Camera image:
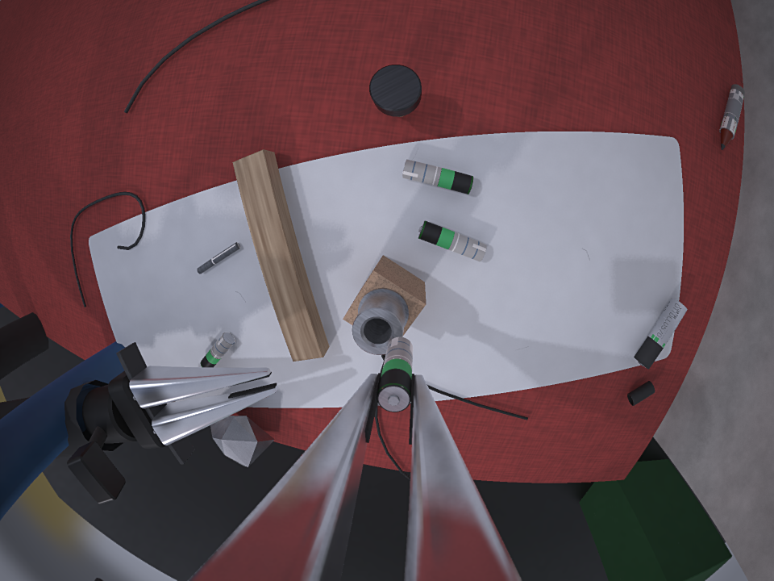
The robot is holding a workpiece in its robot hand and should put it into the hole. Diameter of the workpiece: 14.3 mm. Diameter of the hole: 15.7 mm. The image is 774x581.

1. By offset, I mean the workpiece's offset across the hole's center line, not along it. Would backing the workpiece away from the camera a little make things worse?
Yes

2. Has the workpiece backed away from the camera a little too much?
Yes

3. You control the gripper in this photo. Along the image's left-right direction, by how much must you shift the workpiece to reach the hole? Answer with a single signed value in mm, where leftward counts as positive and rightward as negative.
+14 mm

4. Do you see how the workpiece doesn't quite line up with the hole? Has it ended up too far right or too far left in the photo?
It's ended up too far right.

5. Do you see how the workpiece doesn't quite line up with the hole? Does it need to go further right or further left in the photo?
It needs to go further left.
